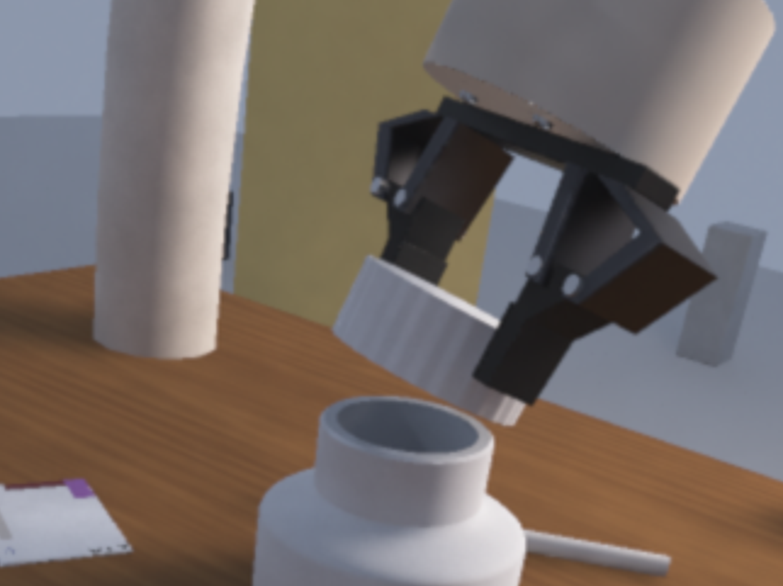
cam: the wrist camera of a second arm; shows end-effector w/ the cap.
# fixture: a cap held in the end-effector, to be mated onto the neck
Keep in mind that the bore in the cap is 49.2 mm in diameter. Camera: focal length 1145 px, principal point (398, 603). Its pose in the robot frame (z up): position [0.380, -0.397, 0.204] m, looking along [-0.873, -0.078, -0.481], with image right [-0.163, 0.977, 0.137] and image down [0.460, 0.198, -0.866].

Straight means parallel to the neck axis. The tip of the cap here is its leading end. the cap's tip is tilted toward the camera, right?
yes

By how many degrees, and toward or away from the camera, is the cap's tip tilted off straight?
11 degrees, toward the camera.

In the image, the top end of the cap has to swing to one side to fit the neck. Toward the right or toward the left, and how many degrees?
Toward the left, 19°

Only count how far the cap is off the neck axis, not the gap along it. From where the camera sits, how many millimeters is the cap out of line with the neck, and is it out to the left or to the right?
2.2 mm, to the right

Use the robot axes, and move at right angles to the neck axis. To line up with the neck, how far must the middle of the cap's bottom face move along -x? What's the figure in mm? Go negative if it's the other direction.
-1.5

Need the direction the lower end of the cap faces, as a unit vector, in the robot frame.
[0.21, -0.30, -0.93]

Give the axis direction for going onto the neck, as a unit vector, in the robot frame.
[0.00, 0.00, -1.00]

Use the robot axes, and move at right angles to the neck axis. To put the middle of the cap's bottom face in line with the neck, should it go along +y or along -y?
-y
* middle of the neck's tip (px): (407, 425)
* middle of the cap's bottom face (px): (423, 376)
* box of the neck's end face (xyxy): [324, 396, 490, 458]
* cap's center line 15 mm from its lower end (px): (449, 325)
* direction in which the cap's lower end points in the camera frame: [-0.45, 0.84, 0.29]
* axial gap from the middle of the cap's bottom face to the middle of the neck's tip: 13.9 mm
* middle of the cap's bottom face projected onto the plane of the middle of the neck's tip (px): (416, 425)
